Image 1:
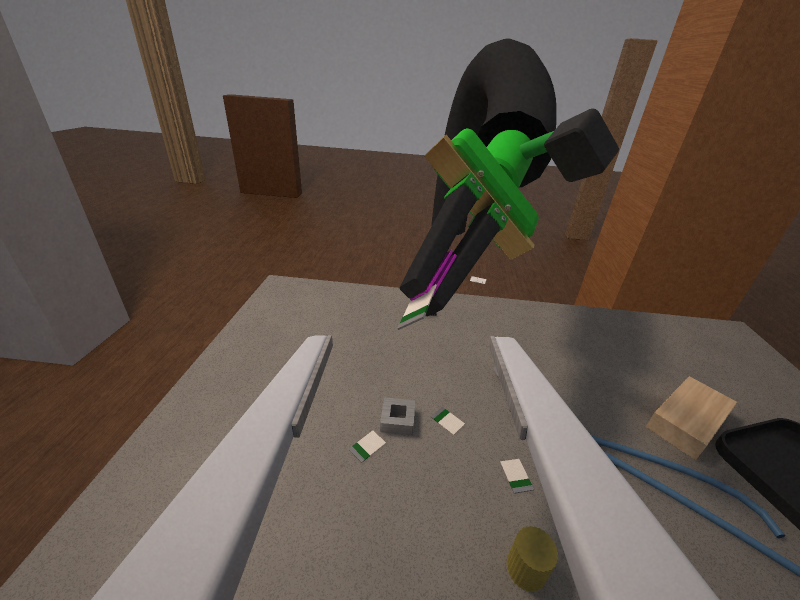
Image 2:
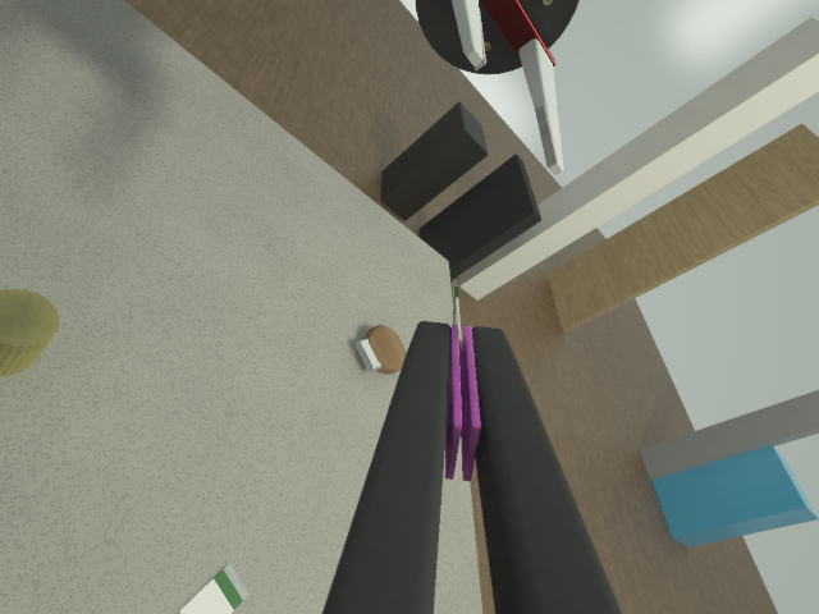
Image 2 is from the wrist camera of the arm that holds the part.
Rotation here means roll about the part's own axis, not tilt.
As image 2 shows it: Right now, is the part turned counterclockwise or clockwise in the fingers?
counterclockwise

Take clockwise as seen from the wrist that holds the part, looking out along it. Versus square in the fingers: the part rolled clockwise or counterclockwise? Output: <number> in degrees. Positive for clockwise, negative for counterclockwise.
-5

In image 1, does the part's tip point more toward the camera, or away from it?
toward

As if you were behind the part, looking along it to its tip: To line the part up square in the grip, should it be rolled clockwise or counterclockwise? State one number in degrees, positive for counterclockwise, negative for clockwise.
-5

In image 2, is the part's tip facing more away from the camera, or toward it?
away

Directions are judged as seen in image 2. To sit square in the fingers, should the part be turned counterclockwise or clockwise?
clockwise
